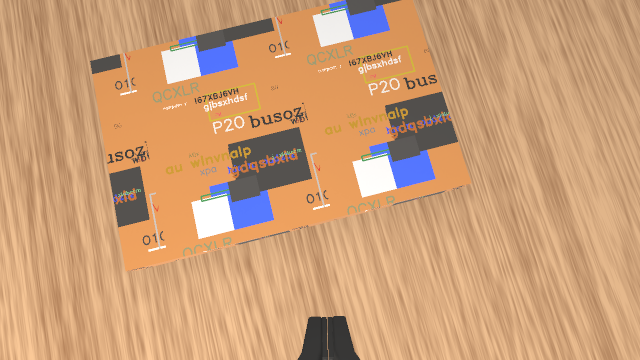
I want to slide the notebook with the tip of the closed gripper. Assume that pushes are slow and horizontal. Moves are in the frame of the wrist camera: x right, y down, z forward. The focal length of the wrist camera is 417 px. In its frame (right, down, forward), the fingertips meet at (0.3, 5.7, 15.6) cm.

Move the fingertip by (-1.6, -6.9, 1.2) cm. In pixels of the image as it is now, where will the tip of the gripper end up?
(287, 151)

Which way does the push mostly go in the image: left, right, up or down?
up

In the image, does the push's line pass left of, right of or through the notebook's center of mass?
Through it

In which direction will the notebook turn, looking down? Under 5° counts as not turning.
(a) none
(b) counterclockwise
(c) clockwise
a

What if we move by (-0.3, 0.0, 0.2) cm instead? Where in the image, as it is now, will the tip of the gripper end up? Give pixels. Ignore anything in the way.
(319, 331)
